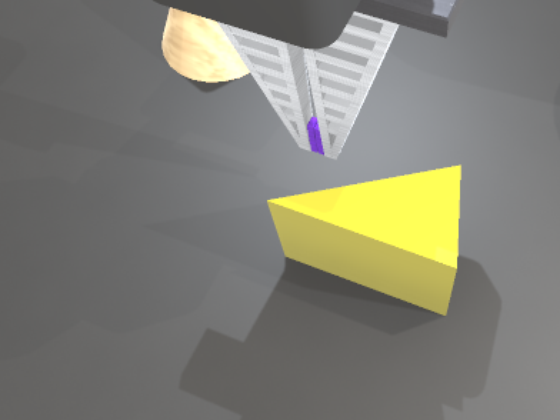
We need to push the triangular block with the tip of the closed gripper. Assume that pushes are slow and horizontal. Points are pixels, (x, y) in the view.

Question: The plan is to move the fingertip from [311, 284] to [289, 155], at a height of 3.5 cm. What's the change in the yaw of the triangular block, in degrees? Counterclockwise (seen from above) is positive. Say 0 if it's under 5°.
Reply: -32
